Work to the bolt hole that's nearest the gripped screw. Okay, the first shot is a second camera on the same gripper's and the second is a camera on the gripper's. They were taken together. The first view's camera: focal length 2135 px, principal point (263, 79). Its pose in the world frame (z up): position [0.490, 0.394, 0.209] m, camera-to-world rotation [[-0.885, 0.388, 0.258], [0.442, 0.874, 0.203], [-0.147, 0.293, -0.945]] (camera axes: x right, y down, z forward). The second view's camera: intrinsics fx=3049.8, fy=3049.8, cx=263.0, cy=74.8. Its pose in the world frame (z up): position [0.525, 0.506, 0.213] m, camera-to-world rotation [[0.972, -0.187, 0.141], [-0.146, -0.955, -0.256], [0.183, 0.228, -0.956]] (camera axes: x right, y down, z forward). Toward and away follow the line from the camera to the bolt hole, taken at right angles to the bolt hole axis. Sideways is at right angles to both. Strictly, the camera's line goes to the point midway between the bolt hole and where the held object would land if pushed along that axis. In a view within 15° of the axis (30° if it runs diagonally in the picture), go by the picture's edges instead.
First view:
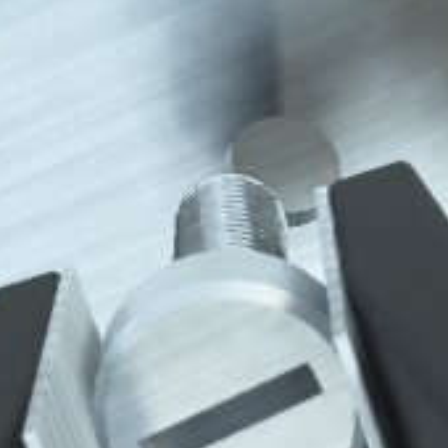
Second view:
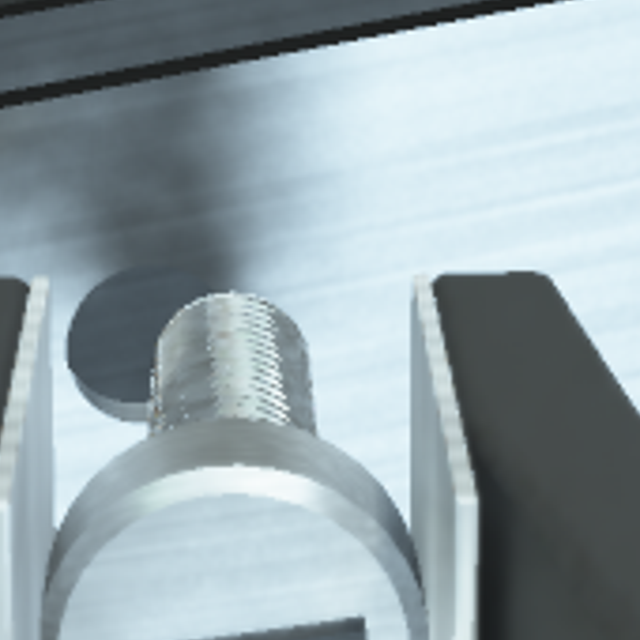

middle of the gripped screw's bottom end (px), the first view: (231, 225)
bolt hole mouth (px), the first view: (282, 172)
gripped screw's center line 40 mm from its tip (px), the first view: (230, 402)
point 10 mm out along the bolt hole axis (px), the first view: (266, 211)
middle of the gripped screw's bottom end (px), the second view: (231, 365)
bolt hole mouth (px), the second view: (148, 344)
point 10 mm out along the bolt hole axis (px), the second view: (173, 396)
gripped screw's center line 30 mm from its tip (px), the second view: (233, 556)
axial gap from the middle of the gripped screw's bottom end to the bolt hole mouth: 8 mm
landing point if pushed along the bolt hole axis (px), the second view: (209, 325)
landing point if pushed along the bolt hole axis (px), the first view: (245, 194)
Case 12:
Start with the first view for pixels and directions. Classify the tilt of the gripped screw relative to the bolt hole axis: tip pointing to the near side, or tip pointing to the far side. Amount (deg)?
far side, 6.6 degrees
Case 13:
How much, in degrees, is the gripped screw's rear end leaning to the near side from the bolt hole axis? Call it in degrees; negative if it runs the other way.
6.6
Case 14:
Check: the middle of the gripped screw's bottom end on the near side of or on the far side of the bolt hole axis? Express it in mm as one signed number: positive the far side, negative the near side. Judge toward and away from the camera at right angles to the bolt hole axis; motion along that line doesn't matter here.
3
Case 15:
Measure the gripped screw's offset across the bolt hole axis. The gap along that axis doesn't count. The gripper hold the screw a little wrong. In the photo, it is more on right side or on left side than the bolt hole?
Left side
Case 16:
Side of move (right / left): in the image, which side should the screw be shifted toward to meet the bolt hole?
Right
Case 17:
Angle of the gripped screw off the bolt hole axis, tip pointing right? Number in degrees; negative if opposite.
-7.2
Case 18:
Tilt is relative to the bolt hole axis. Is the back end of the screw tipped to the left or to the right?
right
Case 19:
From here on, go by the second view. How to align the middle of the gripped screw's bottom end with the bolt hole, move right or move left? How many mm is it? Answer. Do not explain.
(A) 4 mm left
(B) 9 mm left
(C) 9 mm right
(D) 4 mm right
A
